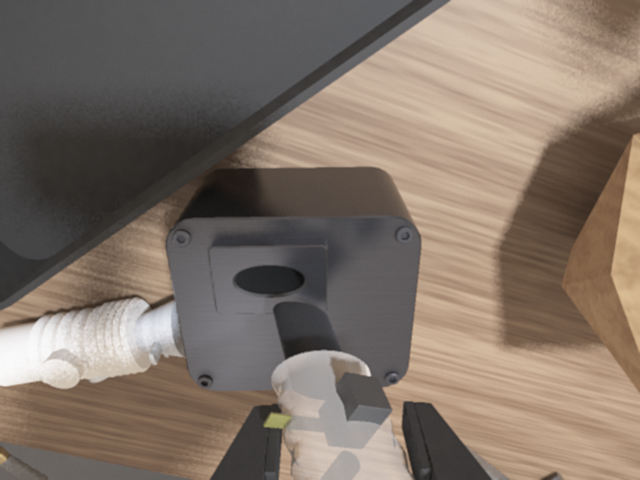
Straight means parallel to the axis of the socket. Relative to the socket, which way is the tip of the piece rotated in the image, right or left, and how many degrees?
Left, 14 degrees
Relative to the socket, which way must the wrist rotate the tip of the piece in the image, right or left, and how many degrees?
Right, 14 degrees
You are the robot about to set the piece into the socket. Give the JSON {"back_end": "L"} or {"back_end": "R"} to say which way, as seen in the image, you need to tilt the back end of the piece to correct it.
{"back_end": "L"}
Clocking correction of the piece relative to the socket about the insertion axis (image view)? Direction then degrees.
CCW 28 deg
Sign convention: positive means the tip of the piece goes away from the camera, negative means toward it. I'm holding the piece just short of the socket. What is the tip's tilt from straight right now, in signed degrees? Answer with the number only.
-5
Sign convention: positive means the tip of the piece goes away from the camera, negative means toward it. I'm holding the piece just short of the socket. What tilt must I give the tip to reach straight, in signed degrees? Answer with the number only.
5
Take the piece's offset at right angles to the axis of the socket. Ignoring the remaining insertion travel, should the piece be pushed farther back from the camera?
No.
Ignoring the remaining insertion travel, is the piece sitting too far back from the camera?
Yes.
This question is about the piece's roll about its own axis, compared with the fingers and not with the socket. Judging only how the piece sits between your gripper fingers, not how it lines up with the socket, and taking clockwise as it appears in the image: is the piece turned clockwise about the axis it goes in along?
Yes
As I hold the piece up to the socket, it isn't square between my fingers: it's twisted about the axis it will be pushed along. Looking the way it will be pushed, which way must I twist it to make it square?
Counterclockwise
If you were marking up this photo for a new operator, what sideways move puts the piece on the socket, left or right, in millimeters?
Left, 9 mm
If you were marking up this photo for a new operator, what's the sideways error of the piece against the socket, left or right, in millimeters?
Right, 9 mm
